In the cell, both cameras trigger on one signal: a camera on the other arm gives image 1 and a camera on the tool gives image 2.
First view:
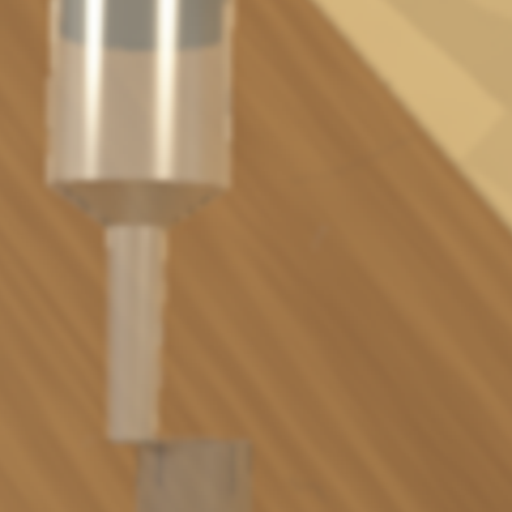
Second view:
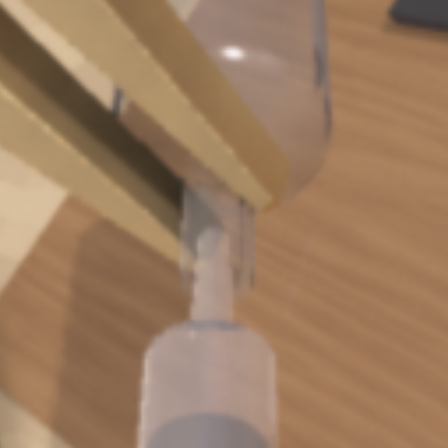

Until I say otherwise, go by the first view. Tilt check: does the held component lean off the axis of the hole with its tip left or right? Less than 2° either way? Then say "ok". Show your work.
Tip at (132, 440)
20 mm back along its center line: (138, 169)
If it were straight, that would be at (138, 169)
The difference has a component of 0.0 px left
At about 13.47 px/mm, that's 0.0 / 13.47 = 0.0 mm
Its tail end leans asin(0.0 / 20) = 0° that way
So: ok
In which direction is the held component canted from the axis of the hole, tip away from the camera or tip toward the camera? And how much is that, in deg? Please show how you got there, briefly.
If it were straight, the held component would be seen about 87° from end-on
It's seen about 87° from end-on
Its tail end leans 87 - 87 = 0°
So: 0°
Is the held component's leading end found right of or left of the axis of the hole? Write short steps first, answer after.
Tip at (132, 440), hole at (195, 440)
Gap along the axis ≈ 0.1 mm
Pushed straight in, it lands at (132, 442)
Its miss has a component of 63.1 px left
Scale that way ≈ 13.41 px/mm
Offset = 63.1 / 13.41 = 4.7 mm
So: left
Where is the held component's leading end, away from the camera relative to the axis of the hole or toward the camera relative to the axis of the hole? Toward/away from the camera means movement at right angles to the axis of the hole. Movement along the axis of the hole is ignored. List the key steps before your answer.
The first view: tip at (132, 440), hole at (195, 440)
The second view: tip at (214, 240), hole at (217, 278)
Let g be the gap along the axis, d the offset away from the first view's camera, and s the offset to the right in the first view
s ≈ -4.7 mm
In the first view it looks -0.1 mm out along the axis: 1.0 g + 0.05 d = -0.1
In the second view it looks -0.5 mm across the axis (right is positive): 0.8 d - 0.6 s = -0.5
Solving: g = 0.1 mm, d = -4.1 mm
So: toward
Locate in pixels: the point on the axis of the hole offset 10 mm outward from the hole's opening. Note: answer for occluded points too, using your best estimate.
(198, 308)
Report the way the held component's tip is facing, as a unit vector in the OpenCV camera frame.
[-0.02, 1.00, -0.08]
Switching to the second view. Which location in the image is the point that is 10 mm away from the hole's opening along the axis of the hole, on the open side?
(215, 343)
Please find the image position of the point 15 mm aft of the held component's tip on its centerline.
(211, 338)
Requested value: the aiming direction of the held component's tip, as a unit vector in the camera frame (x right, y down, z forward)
[0.01, -0.68, 0.74]
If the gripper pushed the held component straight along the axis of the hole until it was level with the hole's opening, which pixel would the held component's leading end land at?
(214, 239)
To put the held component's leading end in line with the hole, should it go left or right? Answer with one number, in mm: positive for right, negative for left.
0.5
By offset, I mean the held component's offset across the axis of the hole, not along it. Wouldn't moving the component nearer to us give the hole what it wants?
No
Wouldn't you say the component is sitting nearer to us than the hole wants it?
Yes
